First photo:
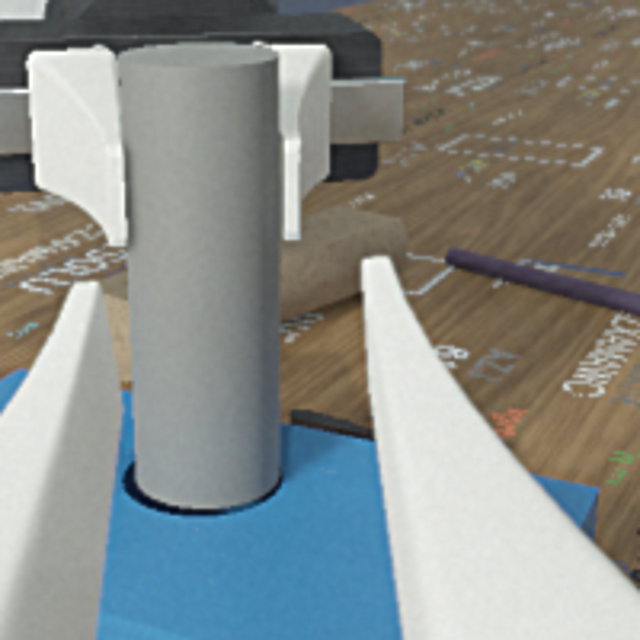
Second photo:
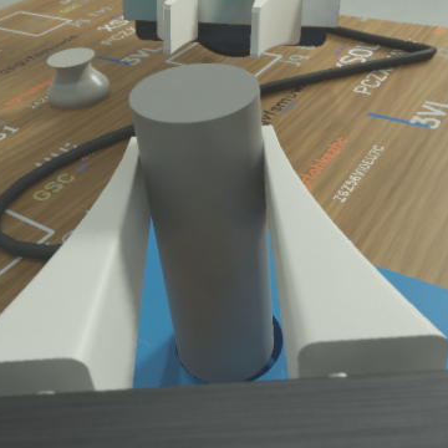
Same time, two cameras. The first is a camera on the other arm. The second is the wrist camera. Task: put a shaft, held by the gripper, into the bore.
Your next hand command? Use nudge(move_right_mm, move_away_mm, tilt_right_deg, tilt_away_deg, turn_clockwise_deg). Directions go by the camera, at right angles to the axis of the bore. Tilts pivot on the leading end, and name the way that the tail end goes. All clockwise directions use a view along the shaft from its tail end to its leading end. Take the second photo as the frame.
nudge(1.1, 0.9, 0, 0, 0)
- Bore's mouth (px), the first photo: [202, 477]
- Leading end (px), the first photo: [207, 473]
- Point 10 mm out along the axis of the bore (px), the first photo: [201, 427]
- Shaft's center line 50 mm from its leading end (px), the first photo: [202, 209]
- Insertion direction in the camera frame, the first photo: [0.01, 0.94, 0.35]
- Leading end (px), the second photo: [225, 341]
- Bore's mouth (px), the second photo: [228, 338]
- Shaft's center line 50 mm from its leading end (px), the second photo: [206, 194]
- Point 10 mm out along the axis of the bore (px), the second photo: [225, 313]
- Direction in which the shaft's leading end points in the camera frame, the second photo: [0.10, 0.84, 0.53]
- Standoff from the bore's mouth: 0.2 mm
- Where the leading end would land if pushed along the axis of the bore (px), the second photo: [225, 342]
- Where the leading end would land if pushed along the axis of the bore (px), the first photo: [207, 474]
